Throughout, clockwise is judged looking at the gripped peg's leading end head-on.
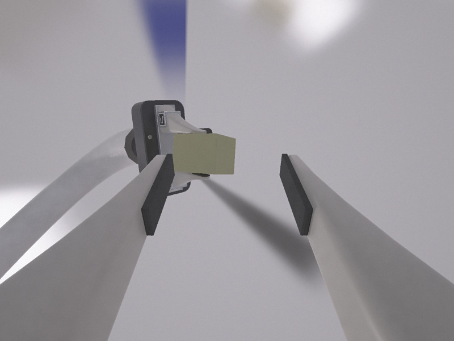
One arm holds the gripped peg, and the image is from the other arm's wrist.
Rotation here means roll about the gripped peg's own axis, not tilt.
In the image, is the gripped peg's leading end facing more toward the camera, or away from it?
toward

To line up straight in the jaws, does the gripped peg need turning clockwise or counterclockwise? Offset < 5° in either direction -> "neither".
counterclockwise
